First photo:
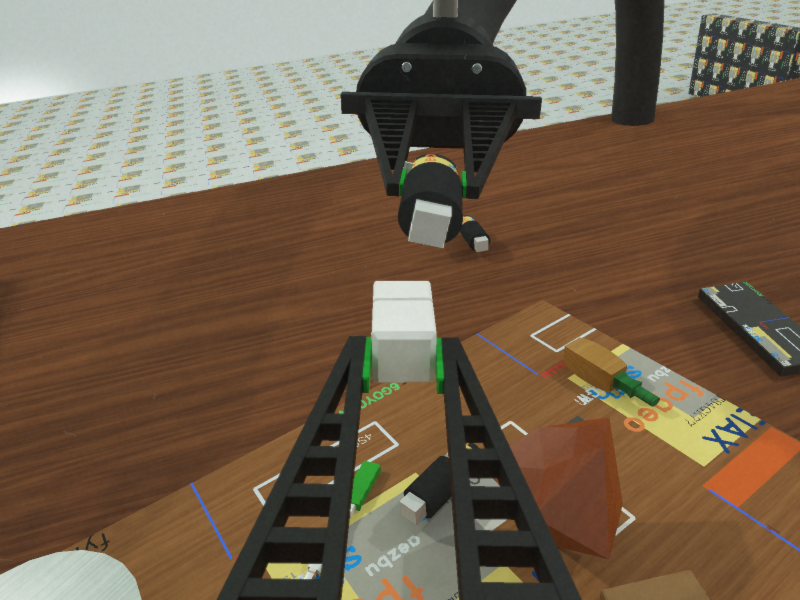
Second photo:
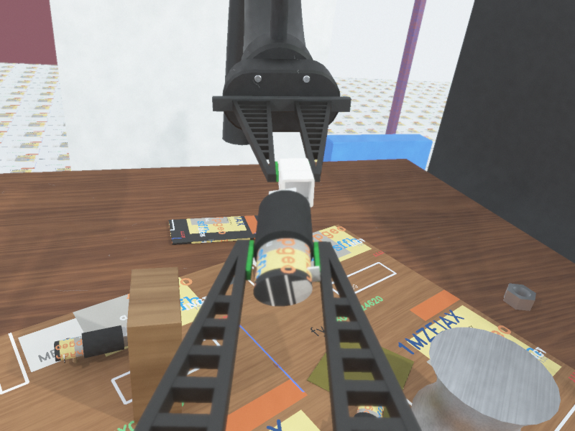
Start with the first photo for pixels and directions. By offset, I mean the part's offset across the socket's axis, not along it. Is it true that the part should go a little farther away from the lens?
Yes
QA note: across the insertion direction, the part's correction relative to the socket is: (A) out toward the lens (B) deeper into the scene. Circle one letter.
B
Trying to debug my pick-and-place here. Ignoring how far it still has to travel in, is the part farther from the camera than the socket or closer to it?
Closer
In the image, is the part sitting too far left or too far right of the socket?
Right
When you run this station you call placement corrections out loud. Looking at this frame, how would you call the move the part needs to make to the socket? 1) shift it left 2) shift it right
1
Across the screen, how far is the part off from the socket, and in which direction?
9.1 mm to the right
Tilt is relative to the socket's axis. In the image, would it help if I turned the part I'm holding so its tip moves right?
Yes
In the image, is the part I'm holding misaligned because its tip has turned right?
No
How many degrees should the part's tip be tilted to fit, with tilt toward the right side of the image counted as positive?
5°
